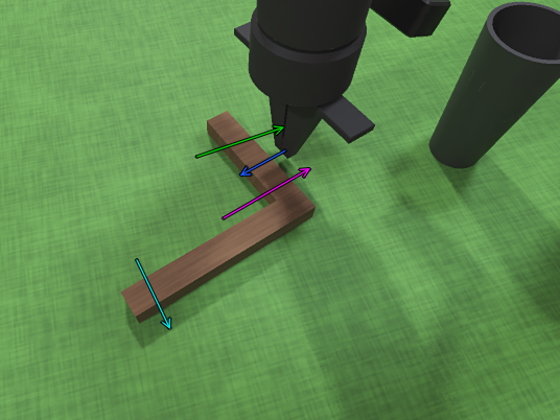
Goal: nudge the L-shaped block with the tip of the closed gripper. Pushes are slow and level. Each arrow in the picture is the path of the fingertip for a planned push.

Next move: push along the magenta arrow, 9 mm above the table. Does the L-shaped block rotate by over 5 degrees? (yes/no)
no
